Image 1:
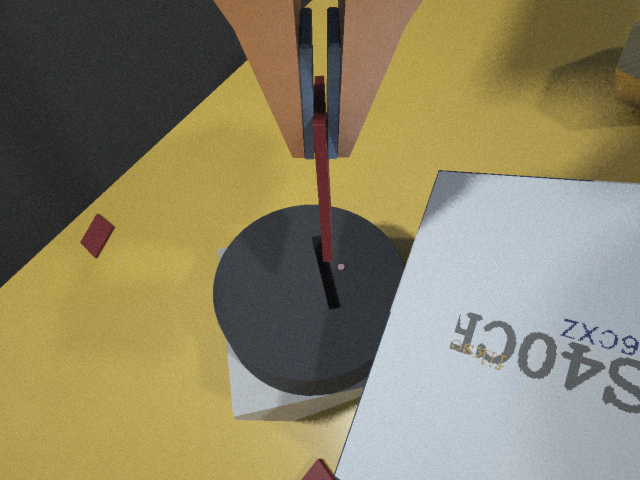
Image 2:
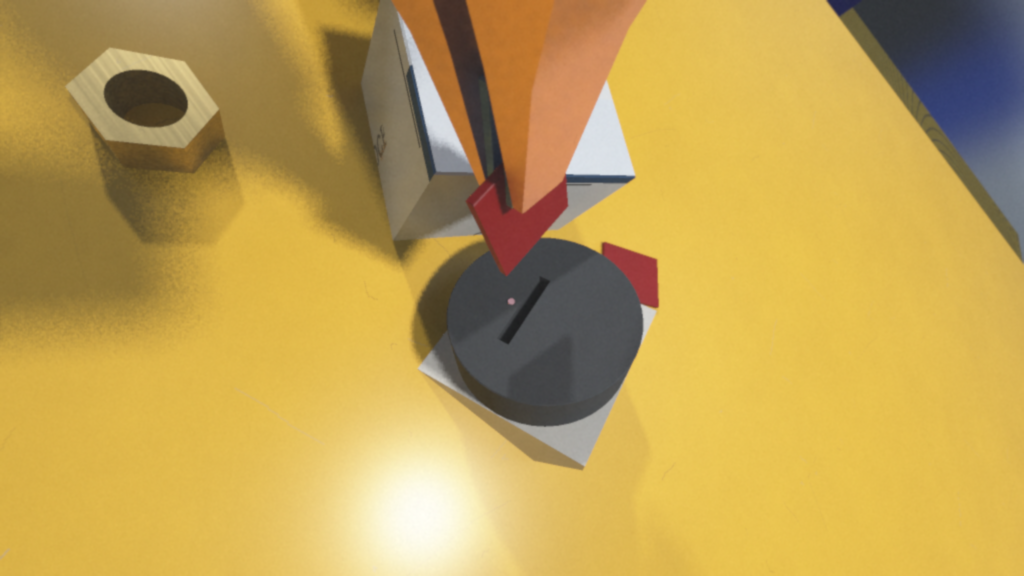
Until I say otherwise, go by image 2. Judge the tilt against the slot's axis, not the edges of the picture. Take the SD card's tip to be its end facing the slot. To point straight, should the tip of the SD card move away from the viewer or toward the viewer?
toward
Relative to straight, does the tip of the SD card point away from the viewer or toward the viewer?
away
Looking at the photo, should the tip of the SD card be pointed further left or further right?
It should be pointed further left.
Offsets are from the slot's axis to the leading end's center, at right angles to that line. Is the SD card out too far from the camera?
Yes
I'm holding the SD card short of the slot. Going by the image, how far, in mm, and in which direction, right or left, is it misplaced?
2 mm, right
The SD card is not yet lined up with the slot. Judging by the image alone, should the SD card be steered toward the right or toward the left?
Toward the left
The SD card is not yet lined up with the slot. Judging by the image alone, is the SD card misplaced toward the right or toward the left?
Toward the right
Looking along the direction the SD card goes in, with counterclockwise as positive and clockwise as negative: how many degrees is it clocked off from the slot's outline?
-12°
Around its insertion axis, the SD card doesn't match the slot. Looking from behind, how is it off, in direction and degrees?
Clockwise by 12°
